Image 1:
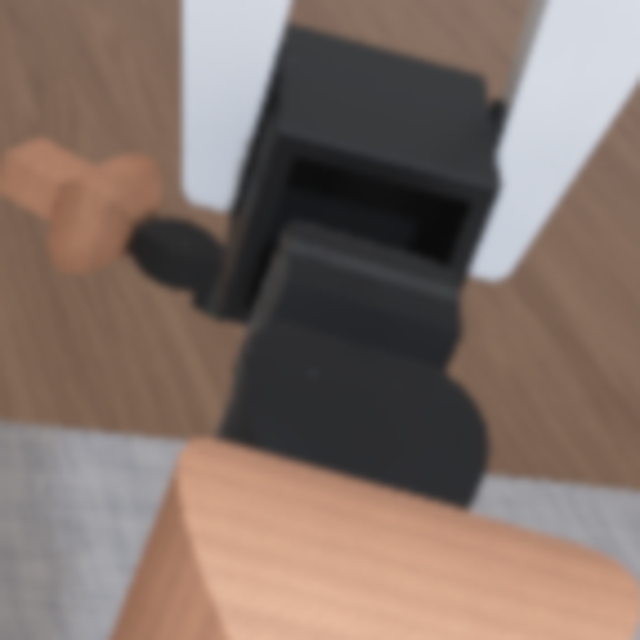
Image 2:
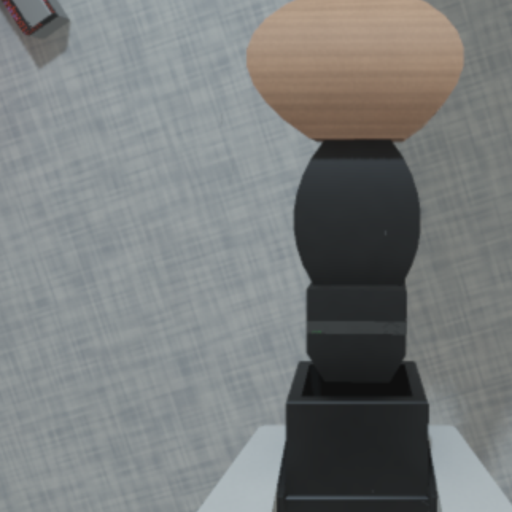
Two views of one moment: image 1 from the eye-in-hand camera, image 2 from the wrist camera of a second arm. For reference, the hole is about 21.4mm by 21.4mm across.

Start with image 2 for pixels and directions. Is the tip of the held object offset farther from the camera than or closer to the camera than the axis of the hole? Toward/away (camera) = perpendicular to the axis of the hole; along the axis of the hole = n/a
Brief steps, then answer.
Image 2: tip at (358, 372), hole at (357, 379)
Image 1: tip at (344, 285), hole at (357, 255)
Let g be the gap along the axis, d the offset away from image 2's camera, and s the offset to the right in image 2
s ≈ 0.3 mm
In image 2 it looks 1.5 mm out along the axis: 0.95 g + 0.3 d = 1.5
In image 1 it looks 3.5 mm out along the axis: 0.51 g + 0.82 d - 0.26 s = 3.5
Solving: g = 0.3 mm, d = 4.2 mm
=> Farther

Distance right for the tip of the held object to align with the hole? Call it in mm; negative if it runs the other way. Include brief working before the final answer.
Tip at (358, 372), hole at (357, 379)
Gap along the axis ≈ 0.2 mm
Pushed straight in, it lands at (358, 372)
Its miss has a component of 1.4 px right
Scale that way ≈ 4.74 px/mm
Offset = 1.4 / 4.74 = 0.3 mm
=> -0.3

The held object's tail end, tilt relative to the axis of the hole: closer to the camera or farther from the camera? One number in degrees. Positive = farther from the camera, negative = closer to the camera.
0

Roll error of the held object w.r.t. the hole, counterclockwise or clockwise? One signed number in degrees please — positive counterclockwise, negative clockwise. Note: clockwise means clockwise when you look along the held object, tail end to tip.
-3
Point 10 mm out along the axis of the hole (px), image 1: (357, 301)
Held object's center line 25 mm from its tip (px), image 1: (344, 411)
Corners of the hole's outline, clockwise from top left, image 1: (294, 154), (473, 202), (416, 351), (244, 308)
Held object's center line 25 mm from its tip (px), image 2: (358, 255)
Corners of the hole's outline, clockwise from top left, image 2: (309, 364), (404, 364), (413, 397), (300, 397)
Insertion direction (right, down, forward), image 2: [0.00, 1.00, 0.02]
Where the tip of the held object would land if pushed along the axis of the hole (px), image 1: (344, 285)
